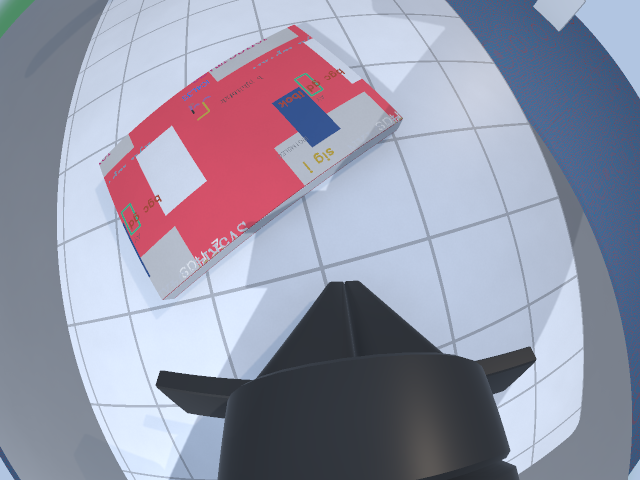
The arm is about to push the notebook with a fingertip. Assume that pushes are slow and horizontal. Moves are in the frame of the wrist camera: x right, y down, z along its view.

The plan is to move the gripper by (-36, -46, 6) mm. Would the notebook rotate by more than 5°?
No.
